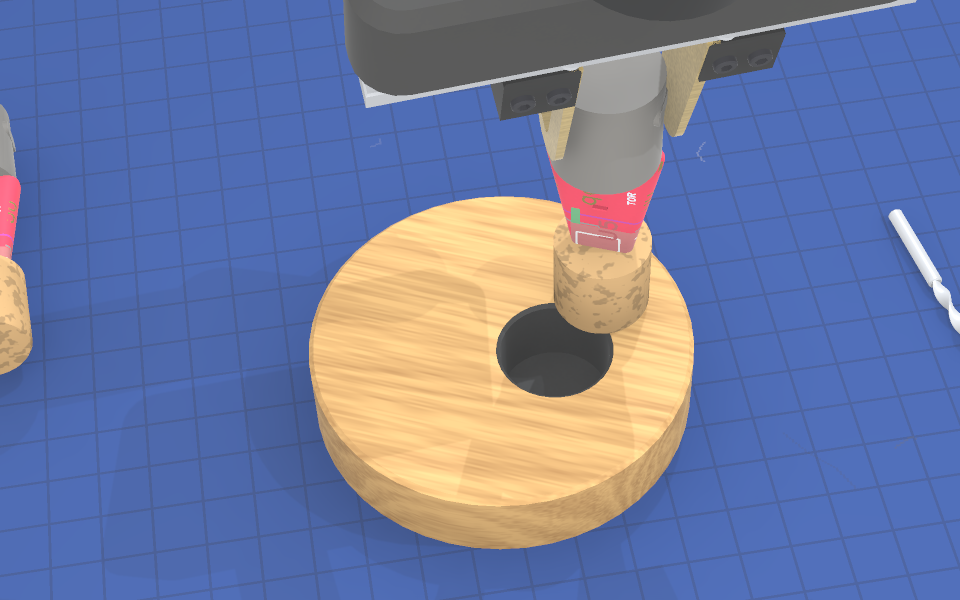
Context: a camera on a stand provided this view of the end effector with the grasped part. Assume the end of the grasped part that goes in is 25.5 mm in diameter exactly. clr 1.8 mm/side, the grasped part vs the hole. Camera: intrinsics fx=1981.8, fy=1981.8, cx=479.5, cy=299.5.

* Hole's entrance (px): [554, 349]
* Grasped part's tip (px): [600, 297]
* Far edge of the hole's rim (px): [555, 305]
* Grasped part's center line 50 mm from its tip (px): [604, 173]
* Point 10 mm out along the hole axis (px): [554, 326]
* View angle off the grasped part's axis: 38°
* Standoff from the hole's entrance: 1.7 mm
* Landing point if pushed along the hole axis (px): [600, 301]
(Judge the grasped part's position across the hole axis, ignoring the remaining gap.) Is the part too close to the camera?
No.
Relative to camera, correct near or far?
Near
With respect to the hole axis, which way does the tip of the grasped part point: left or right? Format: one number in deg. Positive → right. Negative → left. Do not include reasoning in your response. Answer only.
0
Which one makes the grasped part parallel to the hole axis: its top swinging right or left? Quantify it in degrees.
0°
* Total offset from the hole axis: 20.2 mm
